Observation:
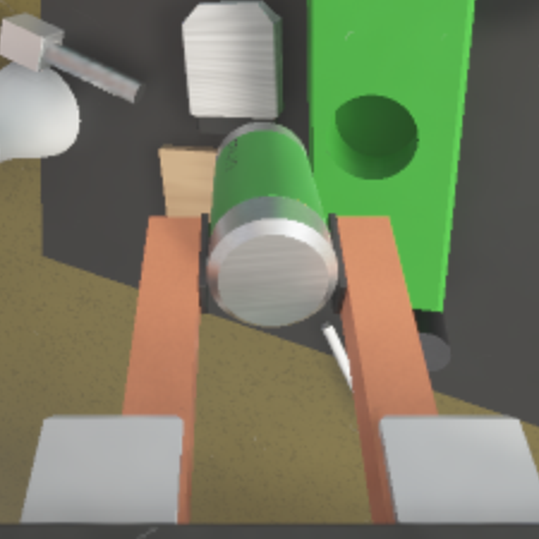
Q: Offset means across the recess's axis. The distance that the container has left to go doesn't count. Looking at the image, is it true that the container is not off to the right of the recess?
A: Yes

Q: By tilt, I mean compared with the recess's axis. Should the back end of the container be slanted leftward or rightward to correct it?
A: It should be slanted leftward.

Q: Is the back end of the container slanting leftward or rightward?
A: It slants rightward.

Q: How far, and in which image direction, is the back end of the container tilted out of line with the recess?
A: 17° to the right
